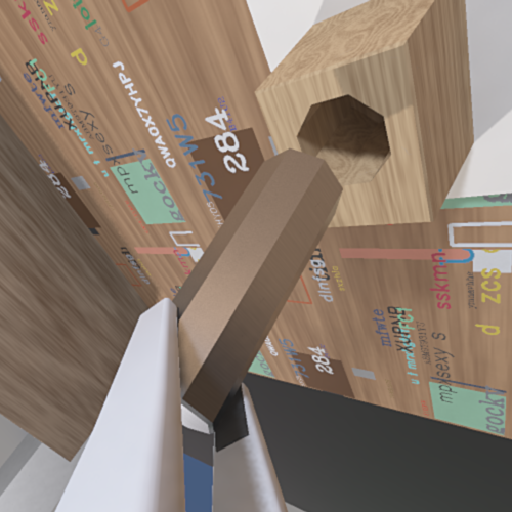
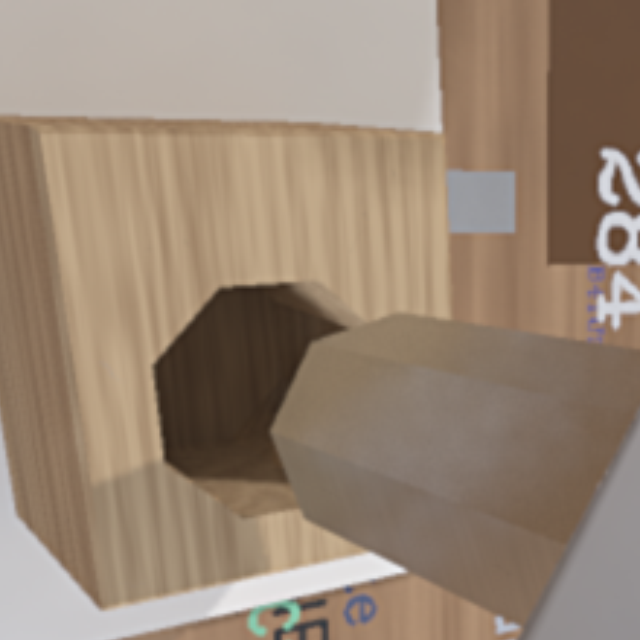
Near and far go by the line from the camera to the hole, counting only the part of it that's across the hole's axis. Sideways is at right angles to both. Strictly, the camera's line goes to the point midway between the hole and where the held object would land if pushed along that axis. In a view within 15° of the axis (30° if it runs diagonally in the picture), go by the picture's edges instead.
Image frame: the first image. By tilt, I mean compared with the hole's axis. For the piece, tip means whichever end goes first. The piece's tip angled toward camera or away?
toward
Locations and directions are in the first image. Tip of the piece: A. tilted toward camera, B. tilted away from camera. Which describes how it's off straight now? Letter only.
A
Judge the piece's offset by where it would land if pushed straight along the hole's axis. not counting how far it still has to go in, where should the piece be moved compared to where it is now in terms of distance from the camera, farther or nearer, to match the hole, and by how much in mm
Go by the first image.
nearer, 4.7 mm
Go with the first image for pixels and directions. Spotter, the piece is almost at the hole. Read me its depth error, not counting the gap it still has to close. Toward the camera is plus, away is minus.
-4.7 mm
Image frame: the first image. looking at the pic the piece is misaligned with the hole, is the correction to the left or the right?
to the right
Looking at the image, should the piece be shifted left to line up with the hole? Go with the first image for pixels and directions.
No
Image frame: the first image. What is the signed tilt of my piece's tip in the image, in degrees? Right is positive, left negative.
-3°
